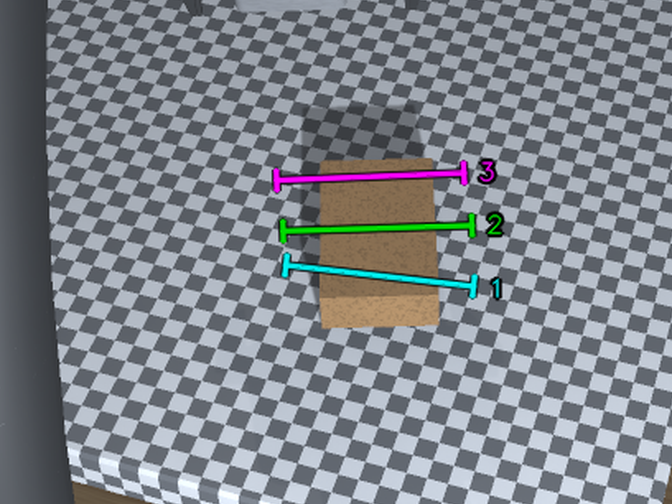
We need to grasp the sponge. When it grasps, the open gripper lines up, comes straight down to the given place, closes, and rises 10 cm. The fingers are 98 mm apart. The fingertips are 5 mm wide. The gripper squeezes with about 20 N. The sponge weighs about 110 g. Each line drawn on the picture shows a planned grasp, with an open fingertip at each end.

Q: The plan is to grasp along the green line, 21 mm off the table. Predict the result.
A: It's held firmly, and lifts cleanly.
